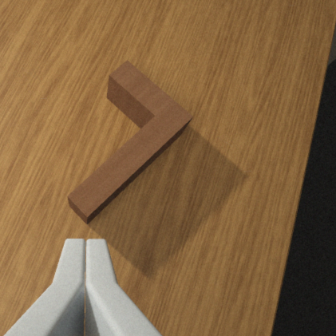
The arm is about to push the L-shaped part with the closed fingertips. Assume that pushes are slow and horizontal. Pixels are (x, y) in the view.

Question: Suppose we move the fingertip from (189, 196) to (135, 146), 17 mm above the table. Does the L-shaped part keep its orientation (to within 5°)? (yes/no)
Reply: yes
